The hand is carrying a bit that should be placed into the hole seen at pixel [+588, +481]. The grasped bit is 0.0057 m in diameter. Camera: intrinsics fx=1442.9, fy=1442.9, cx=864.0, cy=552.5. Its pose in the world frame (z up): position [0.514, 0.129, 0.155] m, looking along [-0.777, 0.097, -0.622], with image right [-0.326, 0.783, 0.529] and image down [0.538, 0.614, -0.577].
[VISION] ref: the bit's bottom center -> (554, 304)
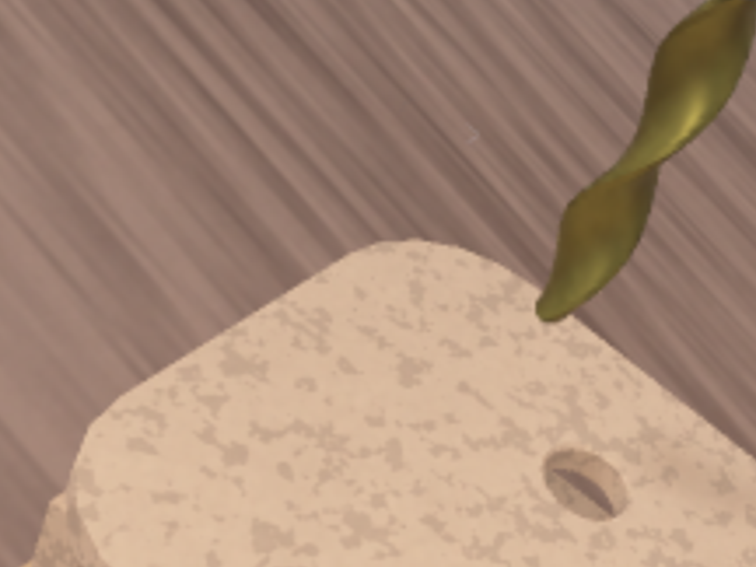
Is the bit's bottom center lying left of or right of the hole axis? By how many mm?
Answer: left, 9.1 mm
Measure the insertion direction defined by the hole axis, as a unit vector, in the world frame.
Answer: [0.00, 0.00, -1.00]
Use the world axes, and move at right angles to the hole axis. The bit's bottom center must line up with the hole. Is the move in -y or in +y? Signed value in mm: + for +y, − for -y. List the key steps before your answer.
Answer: Move right ≈ 9.1 mm, along [-0.17, 0.99, 0.00]
Move away from the camera ≈ -4.1 mm, along [-0.99, -0.17, 0.00]
y: 9.1 × 0.99 + -4.1 × -0.17 = 9.7 mm
Answer: +9.7
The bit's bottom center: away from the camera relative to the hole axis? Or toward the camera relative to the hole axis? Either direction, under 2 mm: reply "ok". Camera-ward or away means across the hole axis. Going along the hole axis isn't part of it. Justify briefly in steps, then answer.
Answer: Bottom at (554, 304), hole at (588, 481)
Gap along the axis ≈ 9.7 mm
Pushed straight in, it lands at (505, 389)
Its miss has a component of 35.6 px away from the camera
Scale that way ≈ 8.61 px/mm
Offset = 35.6 / 8.61 = 4.1 mm
Answer: away
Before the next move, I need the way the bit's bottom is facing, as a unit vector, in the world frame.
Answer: [0.08, 0.00, -1.00]
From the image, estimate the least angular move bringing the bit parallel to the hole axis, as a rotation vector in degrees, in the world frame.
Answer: [0, 5, 0]
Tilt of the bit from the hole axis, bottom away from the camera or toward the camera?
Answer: toward
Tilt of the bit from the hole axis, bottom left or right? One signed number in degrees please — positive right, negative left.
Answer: -1
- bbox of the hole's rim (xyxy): [545, 446, 629, 518]
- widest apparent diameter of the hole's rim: 92 px
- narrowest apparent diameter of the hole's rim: 62 px
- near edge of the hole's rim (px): (572, 509)
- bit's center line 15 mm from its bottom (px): (649, 148)
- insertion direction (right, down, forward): [-0.53, 0.58, 0.62]
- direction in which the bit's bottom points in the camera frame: [-0.55, 0.62, 0.56]
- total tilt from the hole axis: 5°
